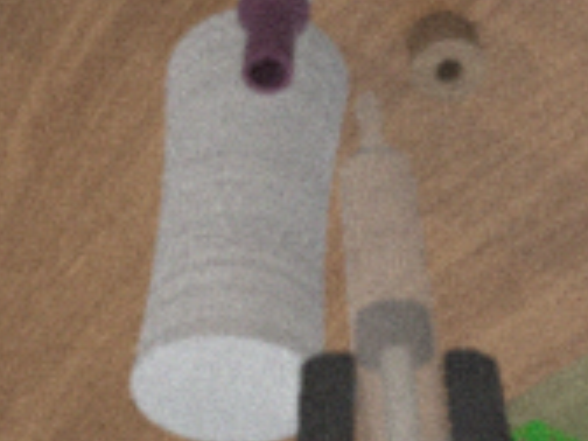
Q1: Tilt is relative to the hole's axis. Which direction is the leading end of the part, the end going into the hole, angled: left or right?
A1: left
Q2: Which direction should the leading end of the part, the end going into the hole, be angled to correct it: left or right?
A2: right
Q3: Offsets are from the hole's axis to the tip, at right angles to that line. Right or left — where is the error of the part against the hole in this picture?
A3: Right
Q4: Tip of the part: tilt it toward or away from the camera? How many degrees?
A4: Away, 7°
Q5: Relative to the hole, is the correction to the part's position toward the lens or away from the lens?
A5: Toward the lens
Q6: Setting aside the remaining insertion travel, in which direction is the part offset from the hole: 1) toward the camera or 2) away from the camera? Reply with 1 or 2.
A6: 2
